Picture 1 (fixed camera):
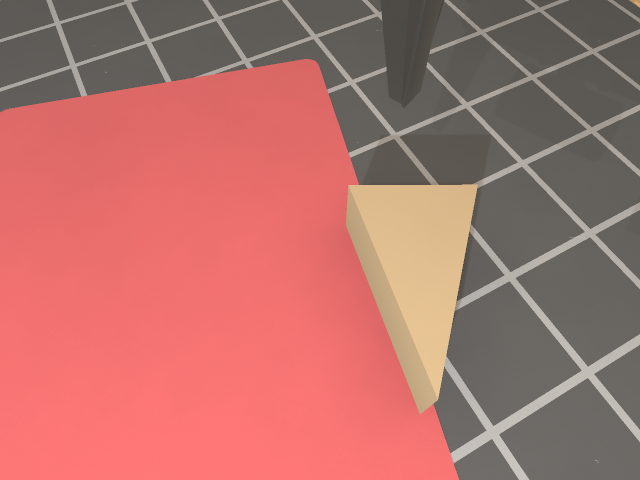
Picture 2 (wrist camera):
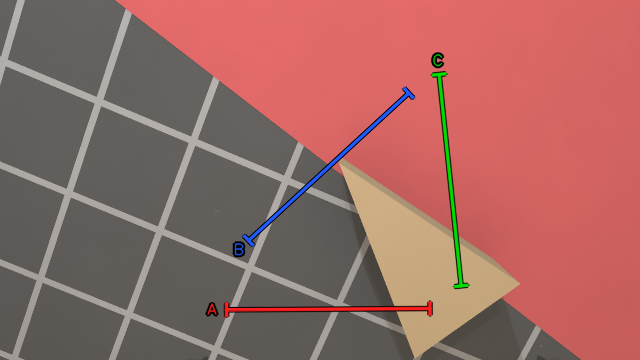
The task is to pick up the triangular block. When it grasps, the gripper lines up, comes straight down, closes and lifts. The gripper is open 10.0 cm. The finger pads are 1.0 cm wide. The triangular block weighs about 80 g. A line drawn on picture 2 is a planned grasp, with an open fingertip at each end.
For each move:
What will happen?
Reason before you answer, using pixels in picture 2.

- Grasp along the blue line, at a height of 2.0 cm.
Open fingertips: (248, 240) and (408, 93)
Way in: clear.
The fingers overlap it by 1.4 cm from their tips.
Width at the pads: 0.2 cm
Once gripped, the pads press on it about 20° from head-on.
Weight: about 80 g
Center of mass: (417, 257), 5.8 cm horizontally from the middle of where it's gripped
The pads can hold that.
Answer: It's held firmly, and lifts cleanly.
